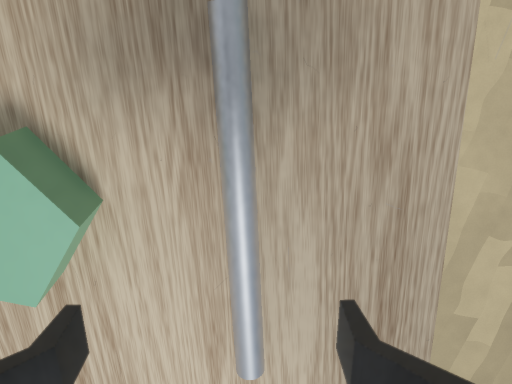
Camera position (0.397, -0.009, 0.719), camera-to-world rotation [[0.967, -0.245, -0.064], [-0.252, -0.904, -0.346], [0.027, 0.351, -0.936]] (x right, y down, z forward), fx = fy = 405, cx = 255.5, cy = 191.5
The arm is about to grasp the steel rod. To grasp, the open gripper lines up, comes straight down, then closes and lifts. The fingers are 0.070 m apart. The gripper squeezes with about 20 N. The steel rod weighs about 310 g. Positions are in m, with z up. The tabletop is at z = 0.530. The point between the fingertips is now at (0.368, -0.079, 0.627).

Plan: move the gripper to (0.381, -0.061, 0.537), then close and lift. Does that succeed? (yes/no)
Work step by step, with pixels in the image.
Open fingertips: (165, 164) and (315, 163)
Their height above the table: 0.007 m
Way in: clear.
The fingers overlap it by 0.009 m from their tips.
Width at the pads: 0.016 m
Once gripped, the pads press on it head-on.
Weight: about 310 g
Center of mass: (240, 216), 0.026 m horizontally from the middle of where it's gripped
The pads can hold that.
Answer: yes
